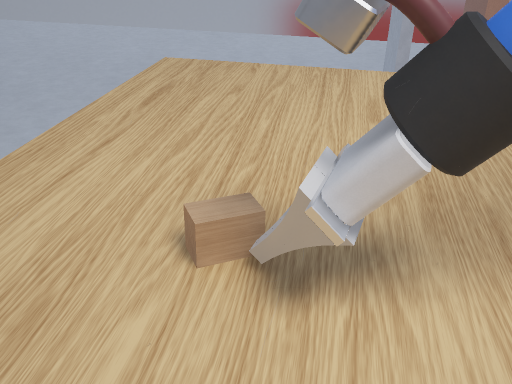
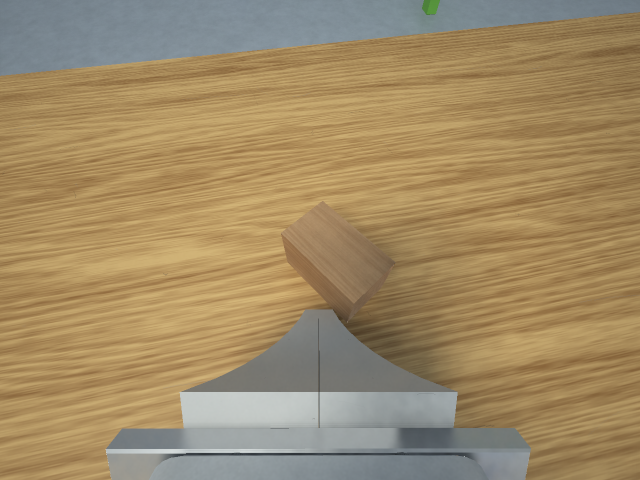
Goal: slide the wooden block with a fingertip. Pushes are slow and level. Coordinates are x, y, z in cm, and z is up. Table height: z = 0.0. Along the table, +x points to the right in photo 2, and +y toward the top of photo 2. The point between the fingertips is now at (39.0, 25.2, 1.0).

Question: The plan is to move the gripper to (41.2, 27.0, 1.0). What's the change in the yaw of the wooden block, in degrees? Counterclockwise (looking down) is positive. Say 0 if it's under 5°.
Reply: 39
